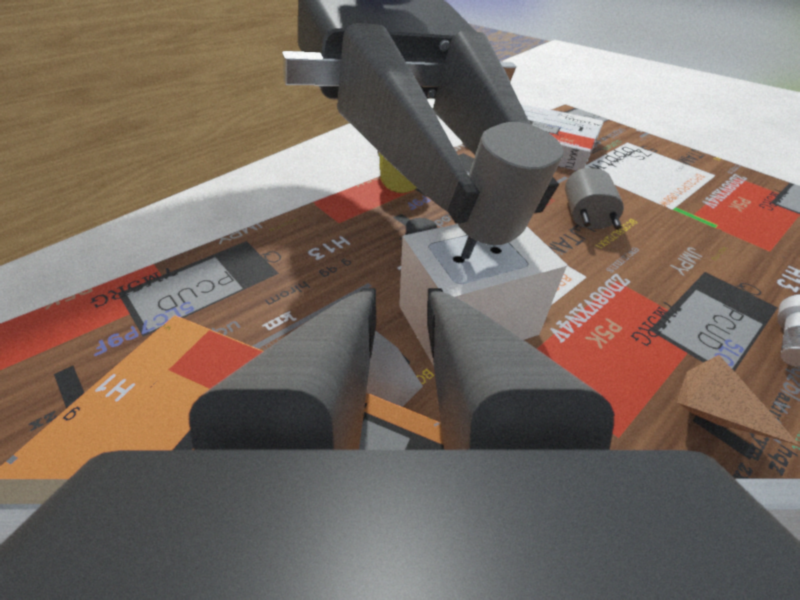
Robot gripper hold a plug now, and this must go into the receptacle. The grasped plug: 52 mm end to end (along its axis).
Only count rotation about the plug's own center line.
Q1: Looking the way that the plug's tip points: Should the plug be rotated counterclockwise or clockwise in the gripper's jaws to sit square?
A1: Clockwise
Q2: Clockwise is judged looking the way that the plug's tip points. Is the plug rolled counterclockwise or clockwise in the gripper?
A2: Counterclockwise
